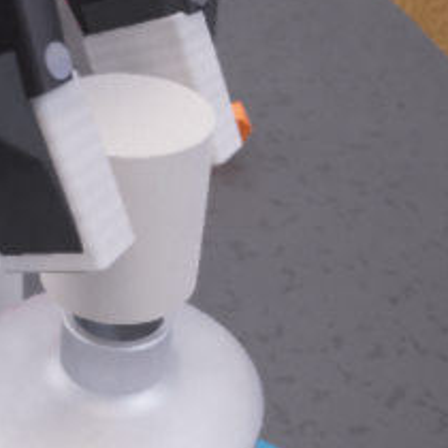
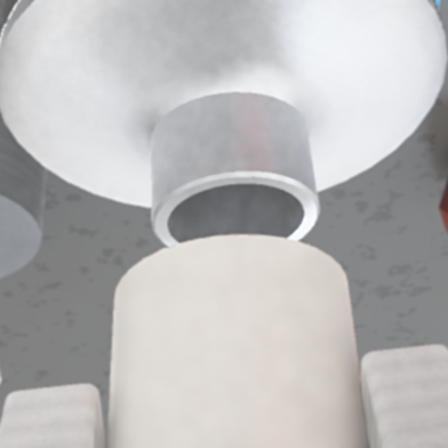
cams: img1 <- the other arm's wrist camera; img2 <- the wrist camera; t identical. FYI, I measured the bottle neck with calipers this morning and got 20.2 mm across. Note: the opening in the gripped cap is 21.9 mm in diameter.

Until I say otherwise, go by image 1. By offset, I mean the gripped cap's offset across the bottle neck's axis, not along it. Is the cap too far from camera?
No
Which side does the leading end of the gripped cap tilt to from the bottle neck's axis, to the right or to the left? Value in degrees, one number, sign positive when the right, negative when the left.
2
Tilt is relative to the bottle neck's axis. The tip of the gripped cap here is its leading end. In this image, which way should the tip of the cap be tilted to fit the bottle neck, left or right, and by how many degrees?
Left, 2 degrees
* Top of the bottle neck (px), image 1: [118, 309]
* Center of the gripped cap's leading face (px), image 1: [118, 272]
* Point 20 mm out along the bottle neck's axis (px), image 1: [127, 215]
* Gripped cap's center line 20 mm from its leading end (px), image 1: [123, 171]
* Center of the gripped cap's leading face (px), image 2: [232, 293]
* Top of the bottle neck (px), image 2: [236, 220]
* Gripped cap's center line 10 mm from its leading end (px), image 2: [235, 383]
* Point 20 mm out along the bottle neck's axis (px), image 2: [249, 393]
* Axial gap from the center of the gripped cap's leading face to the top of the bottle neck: 0.0090 m
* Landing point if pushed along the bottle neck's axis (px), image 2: [227, 221]
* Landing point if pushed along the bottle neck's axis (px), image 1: [114, 312]
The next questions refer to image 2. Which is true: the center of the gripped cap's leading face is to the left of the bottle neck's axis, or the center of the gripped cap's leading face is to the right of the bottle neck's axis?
Left
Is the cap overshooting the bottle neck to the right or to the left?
left
